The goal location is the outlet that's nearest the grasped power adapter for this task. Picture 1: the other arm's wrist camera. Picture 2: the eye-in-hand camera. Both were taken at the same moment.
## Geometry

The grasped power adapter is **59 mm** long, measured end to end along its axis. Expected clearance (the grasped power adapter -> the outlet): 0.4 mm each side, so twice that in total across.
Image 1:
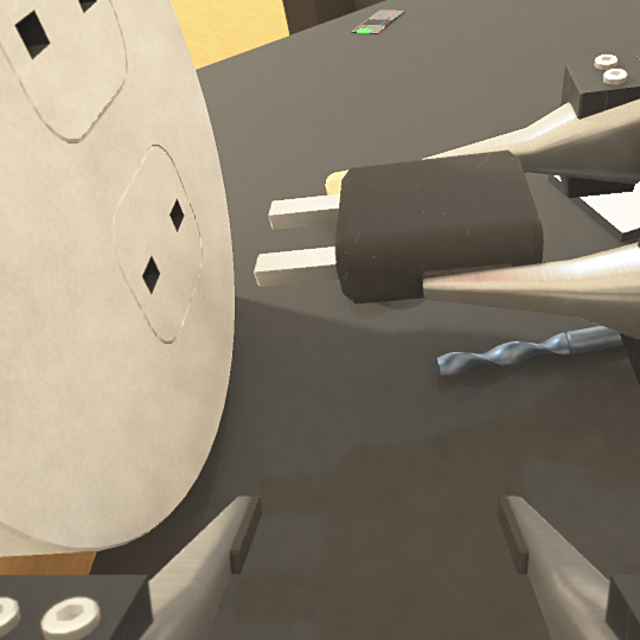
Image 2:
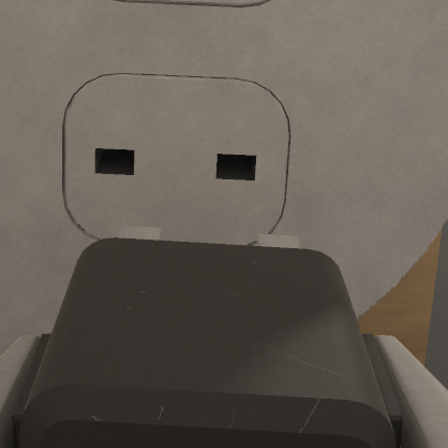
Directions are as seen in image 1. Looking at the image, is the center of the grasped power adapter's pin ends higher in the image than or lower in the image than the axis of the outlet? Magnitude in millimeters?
Lower, 1.8 mm
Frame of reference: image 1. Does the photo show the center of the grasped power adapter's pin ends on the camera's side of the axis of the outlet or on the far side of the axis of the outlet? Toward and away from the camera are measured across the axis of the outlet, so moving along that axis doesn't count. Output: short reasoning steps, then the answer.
Image 1: tip at (264, 241), outlet at (165, 243)
Image 2: tip at (208, 241), outlet at (175, 164)
Let g be the gap along the axis, d the offset away from image 1's camera, and s the offset downward in image 1
s ≈ 1.8 mm
In image 1 it looks 21.3 mm out along the axis: 0.92 g + 0.39 d = 21.3
In image 2 it looks 6.8 mm across the axis (right is positive): 0.88 d - 0.48 s = 6.8
Solving: g = 19.5 mm, d = 8.7 mm
So: Far side
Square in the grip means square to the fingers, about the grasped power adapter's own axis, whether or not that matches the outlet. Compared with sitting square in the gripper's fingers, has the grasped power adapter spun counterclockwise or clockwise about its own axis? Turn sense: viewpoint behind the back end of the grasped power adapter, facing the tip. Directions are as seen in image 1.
Clockwise
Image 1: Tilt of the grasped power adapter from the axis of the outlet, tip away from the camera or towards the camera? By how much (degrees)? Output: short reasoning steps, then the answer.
If it were straight, the grasped power adapter would be seen about 76° from end-on
It's seen about 75° from end-on
Its back end leans 76 - 75 = 1° towards the camera, so its tip points away from the camera
So: Away, 1°
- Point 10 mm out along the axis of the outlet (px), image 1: (210, 238)
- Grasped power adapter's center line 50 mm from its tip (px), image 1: (486, 219)
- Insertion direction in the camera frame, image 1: [-0.99, 0.08, 0.08]
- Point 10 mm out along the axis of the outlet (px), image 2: (173, 182)
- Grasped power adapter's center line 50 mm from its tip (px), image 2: (206, 424)
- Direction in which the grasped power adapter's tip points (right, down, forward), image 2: [0.01, -0.27, 0.96]
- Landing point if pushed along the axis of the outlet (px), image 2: (208, 198)
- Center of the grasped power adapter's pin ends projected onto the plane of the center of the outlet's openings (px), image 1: (182, 249)
